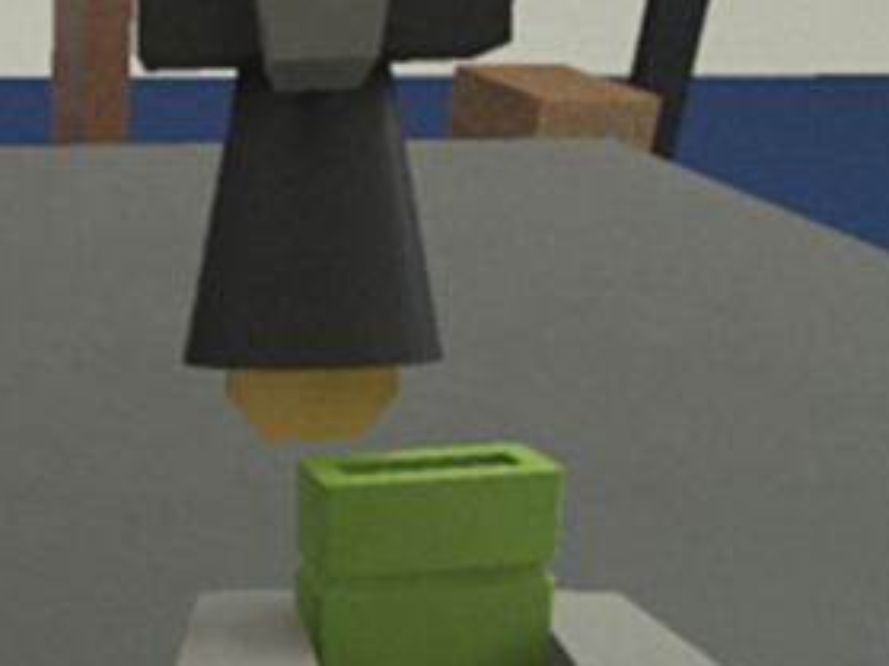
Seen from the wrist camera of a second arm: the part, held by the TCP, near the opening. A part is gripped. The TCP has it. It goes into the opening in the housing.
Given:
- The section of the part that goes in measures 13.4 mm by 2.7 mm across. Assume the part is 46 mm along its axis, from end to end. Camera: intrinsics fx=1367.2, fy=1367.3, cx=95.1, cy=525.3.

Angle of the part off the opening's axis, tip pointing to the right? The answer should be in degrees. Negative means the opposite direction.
+1
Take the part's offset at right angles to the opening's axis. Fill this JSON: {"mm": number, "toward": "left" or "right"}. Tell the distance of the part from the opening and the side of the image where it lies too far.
{"mm": 9.1, "toward": "left"}
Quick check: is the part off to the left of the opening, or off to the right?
It's off to the left.
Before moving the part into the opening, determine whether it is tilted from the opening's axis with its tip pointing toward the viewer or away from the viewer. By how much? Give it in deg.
toward, 3°
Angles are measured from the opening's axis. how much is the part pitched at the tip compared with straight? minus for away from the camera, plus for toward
+3°
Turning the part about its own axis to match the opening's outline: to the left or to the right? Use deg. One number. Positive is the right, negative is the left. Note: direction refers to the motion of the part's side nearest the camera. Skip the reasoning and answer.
+13
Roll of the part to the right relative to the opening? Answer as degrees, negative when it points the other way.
-13
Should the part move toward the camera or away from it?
toward
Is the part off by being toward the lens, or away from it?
Away from the lens, 3.1 mm.
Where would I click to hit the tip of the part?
(310, 439)
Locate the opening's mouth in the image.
(427, 463)
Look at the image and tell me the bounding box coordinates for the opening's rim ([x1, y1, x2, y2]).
[331, 452, 525, 476]
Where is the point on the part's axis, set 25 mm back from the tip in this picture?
(313, 115)
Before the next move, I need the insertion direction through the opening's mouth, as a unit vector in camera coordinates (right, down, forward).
[0.03, 0.95, 0.31]
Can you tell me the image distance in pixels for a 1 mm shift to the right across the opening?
13.3
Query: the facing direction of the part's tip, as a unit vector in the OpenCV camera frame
[0.03, 0.97, 0.25]
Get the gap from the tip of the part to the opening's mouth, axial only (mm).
1.0 mm
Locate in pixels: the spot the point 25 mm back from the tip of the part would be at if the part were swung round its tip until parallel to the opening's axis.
(317, 115)
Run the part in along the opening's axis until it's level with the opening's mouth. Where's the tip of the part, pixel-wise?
(310, 450)
